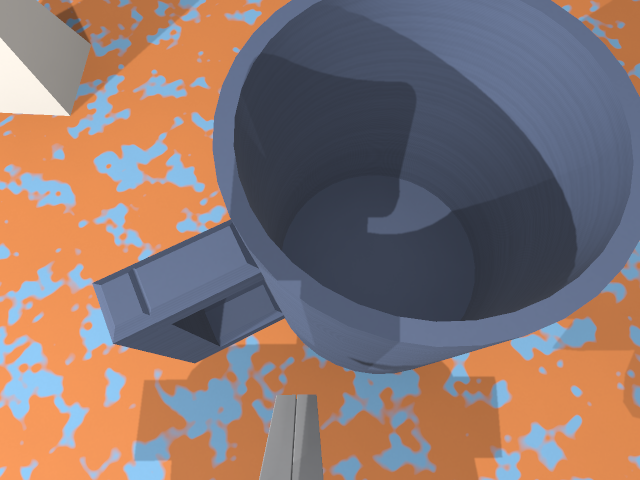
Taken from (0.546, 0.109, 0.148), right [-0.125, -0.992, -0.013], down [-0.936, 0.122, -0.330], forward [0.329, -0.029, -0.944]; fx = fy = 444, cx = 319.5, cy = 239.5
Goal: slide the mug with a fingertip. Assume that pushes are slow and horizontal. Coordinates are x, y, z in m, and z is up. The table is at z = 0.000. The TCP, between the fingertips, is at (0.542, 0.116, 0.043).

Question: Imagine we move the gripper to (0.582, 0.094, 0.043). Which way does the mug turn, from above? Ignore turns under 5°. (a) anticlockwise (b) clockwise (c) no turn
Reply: c

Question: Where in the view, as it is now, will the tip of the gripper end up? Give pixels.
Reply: (364, 237)

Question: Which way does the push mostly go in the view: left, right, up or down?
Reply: up

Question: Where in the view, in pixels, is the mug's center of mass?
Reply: (369, 237)

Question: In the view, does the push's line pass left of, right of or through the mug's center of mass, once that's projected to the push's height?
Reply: Through it
